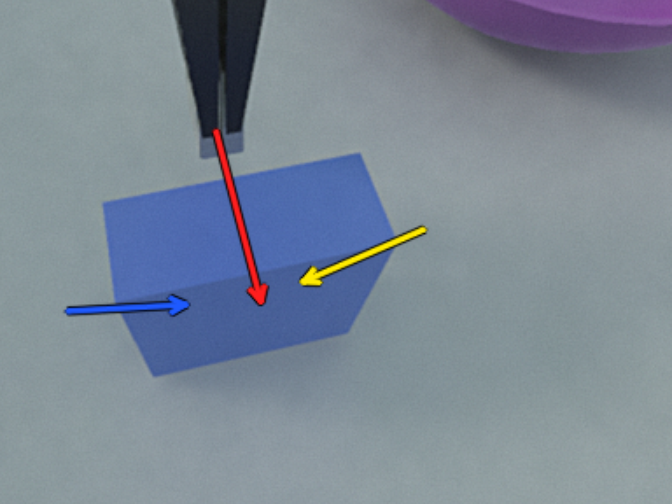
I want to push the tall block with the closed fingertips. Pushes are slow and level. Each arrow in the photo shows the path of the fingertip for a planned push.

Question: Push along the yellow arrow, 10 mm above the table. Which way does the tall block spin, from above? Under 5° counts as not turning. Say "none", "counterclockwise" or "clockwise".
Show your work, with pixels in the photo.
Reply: The push goes from [423, 229] to [303, 281].
In the photo, it goes mostly left.
The center of mass is at [244, 278]. Projected to the push's height, it's at [243, 307].
The push's line passes through the center of mass.
Pushing left, through the center of mass, slides it with almost no turn.
Answer: none
